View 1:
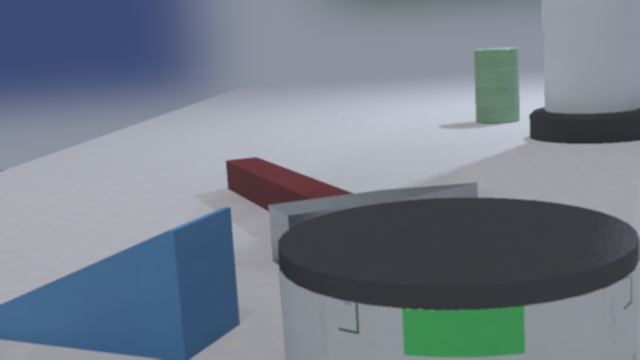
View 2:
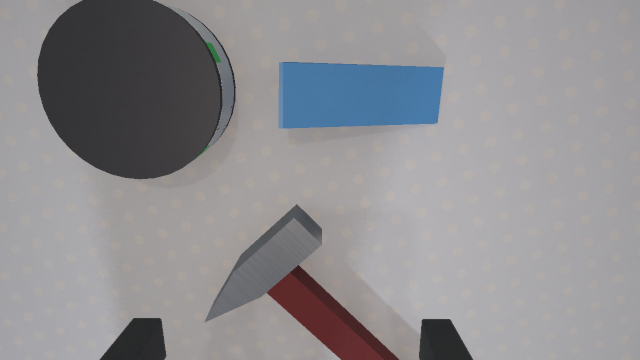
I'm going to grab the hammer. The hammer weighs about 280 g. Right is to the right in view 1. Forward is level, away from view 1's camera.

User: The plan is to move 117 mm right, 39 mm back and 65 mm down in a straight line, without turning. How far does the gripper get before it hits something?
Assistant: All the way
